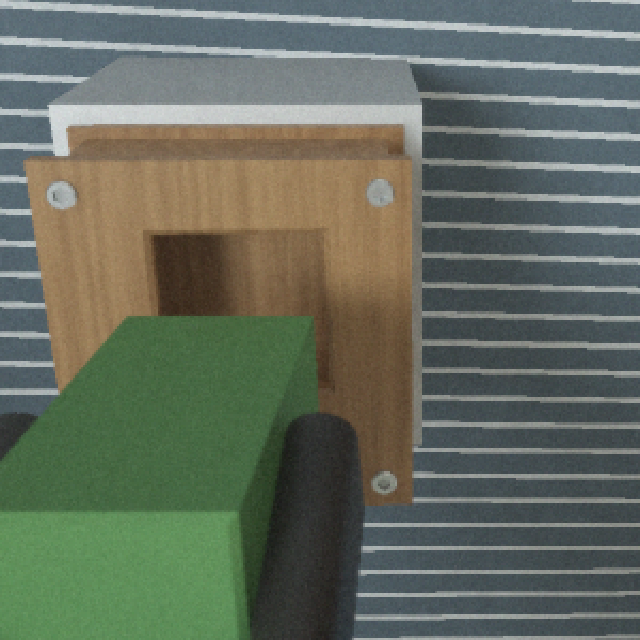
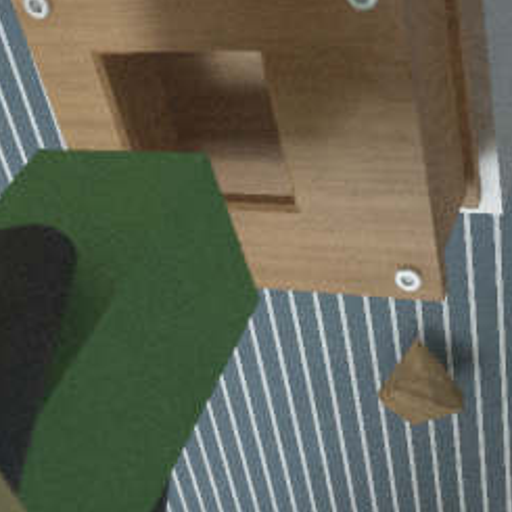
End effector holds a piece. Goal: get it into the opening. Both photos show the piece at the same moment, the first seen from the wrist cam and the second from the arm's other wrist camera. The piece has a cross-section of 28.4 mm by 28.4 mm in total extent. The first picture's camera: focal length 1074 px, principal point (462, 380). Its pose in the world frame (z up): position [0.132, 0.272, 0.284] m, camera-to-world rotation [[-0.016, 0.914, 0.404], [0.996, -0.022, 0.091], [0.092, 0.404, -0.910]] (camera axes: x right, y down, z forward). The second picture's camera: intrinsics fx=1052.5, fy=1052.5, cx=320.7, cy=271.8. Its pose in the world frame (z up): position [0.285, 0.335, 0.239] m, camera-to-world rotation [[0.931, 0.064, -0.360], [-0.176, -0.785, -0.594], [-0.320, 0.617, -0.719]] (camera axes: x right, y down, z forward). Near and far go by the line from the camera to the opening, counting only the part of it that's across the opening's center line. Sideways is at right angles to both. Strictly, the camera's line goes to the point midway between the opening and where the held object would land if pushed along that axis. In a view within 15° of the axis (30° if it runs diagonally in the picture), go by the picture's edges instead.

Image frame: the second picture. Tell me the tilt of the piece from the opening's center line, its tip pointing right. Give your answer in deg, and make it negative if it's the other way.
-3
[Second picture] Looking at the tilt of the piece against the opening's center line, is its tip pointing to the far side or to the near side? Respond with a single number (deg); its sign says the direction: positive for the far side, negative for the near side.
-5
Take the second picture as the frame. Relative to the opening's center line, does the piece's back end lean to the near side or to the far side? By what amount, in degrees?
Far side, 5 deg
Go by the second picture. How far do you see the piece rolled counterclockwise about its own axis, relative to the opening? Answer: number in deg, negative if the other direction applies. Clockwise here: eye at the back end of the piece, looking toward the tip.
1
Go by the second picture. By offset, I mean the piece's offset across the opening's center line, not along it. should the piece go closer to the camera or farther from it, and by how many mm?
farther from the camera, 3 mm
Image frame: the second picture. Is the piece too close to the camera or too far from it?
Too close
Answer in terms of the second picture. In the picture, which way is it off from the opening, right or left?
right
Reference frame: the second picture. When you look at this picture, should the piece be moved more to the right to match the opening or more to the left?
left
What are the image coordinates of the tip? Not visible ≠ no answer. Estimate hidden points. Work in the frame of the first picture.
(229, 398)
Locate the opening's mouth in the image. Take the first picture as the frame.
(242, 315)
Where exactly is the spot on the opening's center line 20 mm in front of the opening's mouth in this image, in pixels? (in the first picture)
(230, 359)
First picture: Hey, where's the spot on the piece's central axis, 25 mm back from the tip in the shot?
(192, 472)
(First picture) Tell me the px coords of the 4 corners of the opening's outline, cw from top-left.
(148, 236), (323, 234), (329, 389), (165, 393)
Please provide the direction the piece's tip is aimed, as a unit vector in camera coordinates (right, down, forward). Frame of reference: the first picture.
[0.00, -0.39, 0.92]
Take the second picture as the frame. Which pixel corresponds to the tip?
(154, 221)
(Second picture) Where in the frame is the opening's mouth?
(196, 133)
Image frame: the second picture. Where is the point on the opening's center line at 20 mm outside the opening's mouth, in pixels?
(145, 200)
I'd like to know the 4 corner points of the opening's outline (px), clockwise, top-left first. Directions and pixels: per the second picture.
(96, 55), (257, 54), (293, 208), (145, 201)
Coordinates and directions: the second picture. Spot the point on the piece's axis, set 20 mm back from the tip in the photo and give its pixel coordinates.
(93, 315)
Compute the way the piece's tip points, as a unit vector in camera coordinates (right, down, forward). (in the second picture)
[0.32, -0.68, 0.65]
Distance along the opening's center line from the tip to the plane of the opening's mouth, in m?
0.026 m
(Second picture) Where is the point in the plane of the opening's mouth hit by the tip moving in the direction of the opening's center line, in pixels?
(220, 133)
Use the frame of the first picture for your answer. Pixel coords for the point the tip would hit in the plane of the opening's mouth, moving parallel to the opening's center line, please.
(244, 339)
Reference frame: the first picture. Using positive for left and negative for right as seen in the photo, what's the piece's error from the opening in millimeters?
-1 mm
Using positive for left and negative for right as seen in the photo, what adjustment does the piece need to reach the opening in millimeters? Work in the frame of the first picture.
+1 mm
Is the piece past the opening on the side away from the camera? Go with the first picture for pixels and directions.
Yes
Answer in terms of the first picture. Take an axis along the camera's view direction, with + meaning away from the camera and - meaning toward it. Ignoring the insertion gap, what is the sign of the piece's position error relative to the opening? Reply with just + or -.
+
